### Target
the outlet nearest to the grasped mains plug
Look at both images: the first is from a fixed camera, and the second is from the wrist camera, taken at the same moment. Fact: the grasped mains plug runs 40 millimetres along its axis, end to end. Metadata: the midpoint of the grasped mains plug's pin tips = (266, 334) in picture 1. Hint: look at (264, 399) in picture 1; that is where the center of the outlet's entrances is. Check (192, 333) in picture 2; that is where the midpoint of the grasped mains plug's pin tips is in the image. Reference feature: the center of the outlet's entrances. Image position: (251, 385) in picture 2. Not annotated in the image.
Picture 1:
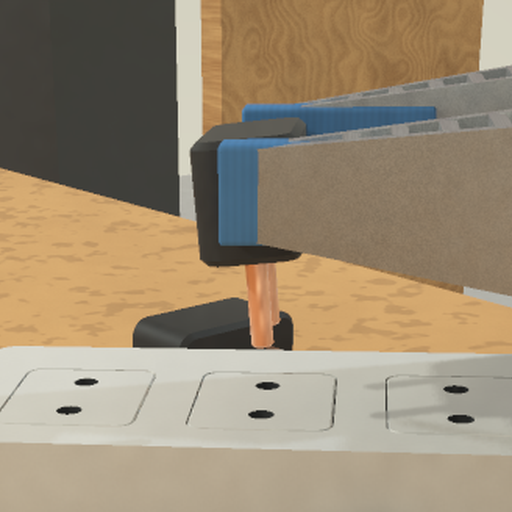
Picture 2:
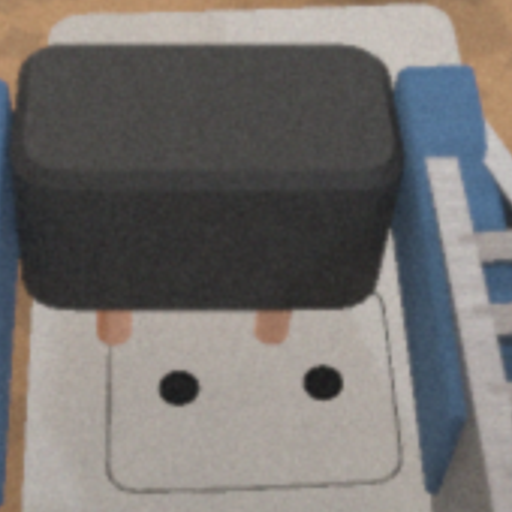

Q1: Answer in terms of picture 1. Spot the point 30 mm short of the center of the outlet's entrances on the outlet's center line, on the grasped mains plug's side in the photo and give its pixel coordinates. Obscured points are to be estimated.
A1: (265, 260)
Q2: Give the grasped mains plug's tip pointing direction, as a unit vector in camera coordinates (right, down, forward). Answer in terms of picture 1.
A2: [0.11, 0.92, 0.38]
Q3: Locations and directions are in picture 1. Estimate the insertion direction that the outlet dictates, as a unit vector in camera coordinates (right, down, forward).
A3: [0.03, 0.90, 0.43]
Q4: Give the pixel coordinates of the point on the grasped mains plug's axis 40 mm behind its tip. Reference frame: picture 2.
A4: (208, 107)
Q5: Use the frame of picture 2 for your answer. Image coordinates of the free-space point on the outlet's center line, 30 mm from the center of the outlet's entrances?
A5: (258, 268)
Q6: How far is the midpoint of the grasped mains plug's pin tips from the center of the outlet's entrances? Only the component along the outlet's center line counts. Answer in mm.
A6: 16.6 mm
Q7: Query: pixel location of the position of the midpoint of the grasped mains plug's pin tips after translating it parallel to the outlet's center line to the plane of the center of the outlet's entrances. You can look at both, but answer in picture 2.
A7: (193, 393)
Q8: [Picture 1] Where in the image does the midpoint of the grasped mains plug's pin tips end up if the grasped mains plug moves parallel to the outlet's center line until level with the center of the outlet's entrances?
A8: (265, 411)
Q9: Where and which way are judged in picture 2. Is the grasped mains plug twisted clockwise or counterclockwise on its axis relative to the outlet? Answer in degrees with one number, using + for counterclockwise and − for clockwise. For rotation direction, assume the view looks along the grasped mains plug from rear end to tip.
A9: 0
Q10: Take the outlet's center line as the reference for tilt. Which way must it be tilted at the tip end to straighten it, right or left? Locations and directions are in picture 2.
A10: right
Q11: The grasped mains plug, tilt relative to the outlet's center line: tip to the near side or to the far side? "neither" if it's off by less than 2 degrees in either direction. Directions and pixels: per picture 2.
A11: Near side
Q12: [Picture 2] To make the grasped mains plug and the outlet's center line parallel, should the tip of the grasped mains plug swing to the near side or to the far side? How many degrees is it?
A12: Far side, 5 degrees
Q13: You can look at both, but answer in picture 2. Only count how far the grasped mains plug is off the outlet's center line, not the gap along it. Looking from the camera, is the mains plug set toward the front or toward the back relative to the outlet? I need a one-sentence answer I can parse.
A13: It is set toward the front.
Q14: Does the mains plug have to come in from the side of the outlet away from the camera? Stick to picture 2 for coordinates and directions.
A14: No
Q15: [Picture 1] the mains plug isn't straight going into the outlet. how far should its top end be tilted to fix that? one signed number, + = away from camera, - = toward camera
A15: -3°
